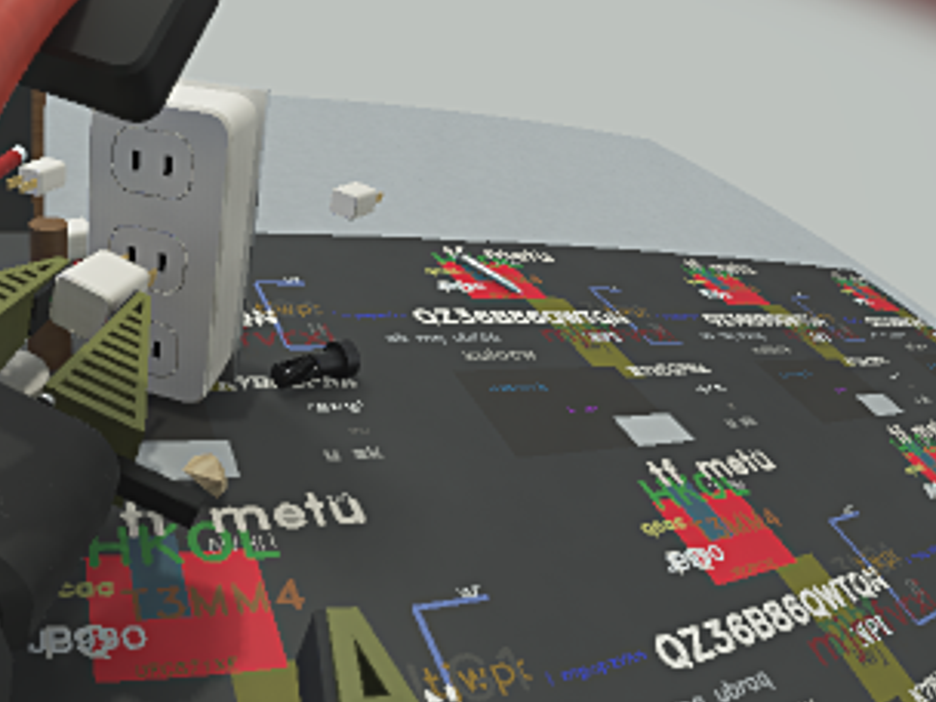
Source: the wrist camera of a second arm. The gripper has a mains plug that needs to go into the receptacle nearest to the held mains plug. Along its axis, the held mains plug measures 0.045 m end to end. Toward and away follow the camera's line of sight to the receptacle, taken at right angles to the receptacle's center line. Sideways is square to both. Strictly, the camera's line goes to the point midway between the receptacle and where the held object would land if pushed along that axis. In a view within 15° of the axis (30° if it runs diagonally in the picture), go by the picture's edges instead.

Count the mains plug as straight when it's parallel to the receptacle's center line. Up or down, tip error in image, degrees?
Down 5°
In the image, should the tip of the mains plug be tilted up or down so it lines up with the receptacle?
up
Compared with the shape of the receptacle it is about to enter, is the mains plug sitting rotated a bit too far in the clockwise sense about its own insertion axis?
Yes
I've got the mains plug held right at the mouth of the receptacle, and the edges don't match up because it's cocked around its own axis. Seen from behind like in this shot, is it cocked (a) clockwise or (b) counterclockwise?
a
